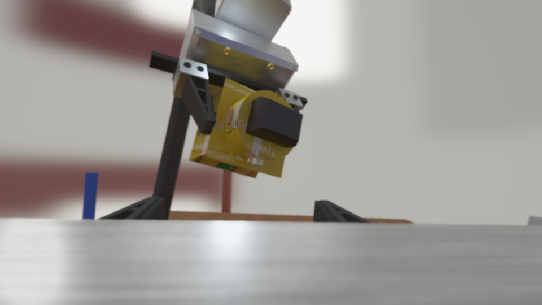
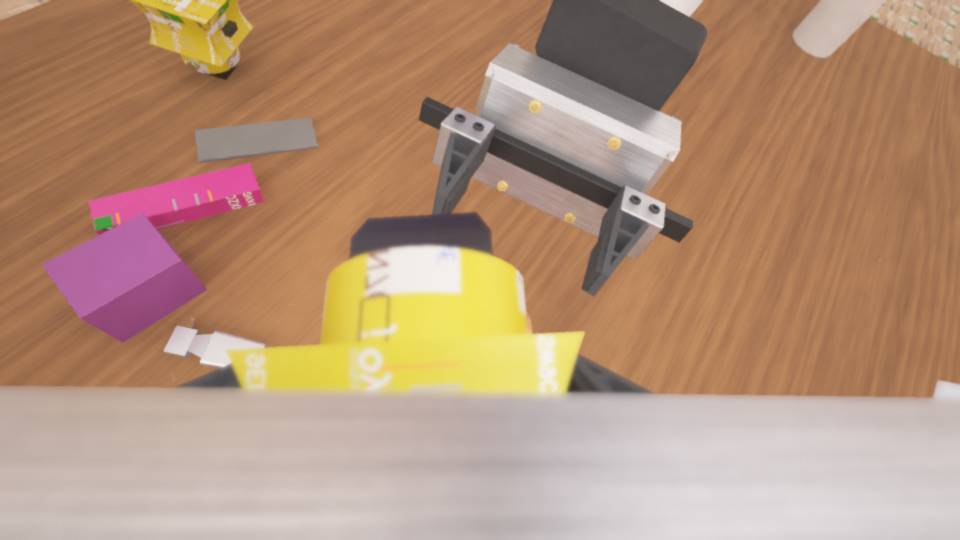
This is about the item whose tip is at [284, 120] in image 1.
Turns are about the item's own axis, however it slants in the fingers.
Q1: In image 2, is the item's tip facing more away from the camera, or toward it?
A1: away
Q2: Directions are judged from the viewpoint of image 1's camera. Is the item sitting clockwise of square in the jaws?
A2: yes
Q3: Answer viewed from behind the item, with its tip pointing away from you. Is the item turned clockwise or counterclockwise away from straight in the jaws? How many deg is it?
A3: 8° counterclockwise
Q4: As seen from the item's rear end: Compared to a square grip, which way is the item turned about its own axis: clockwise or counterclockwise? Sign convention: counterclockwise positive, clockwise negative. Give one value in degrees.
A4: +8
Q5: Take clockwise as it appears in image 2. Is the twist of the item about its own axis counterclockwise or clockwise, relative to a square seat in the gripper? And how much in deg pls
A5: 8° counterclockwise
